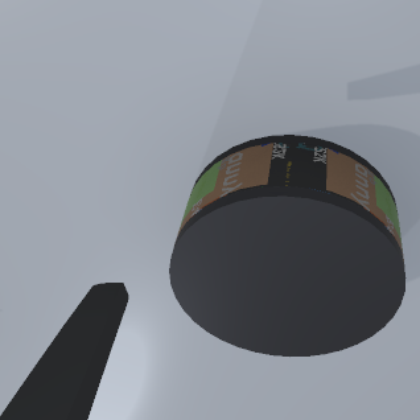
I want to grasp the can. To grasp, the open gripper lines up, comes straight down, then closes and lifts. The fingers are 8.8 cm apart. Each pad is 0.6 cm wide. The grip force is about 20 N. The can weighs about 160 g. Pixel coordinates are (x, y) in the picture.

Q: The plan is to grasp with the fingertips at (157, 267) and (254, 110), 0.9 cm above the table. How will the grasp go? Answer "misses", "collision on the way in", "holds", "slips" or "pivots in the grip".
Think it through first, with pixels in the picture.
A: Way in: clear.
The fingers overlap it by 2.6 cm from their tips.
They meet a corner or a slope.
That's too steep for friction to hold.
Answer: slips
